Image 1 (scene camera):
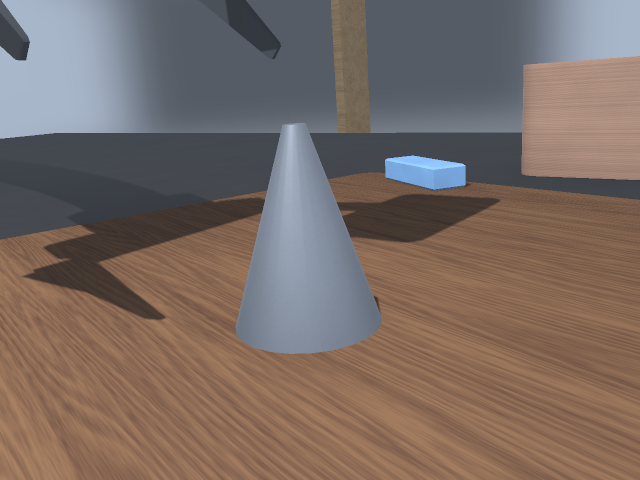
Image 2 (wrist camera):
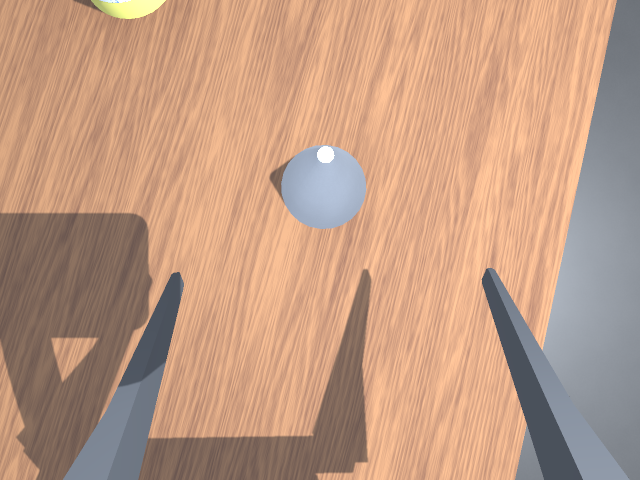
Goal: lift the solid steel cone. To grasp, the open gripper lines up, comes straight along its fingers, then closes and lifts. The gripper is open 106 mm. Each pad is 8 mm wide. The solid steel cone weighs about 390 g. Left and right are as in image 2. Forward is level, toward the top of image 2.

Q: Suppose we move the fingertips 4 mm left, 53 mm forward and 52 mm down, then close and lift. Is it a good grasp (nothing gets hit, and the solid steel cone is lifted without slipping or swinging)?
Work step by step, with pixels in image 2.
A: Open fingertips: [212, 165] and [429, 163]
Their height above the table: 40 mm
Way in: clear.
The fingers overlap it by 17 mm from their tips.
Width at the pads: 25 mm
Once gripped, the pads press on it about 20° from head-on.
Weight: about 390 g
Center of mass: [324, 179]
The pads can hold that.
Answer: Yes.
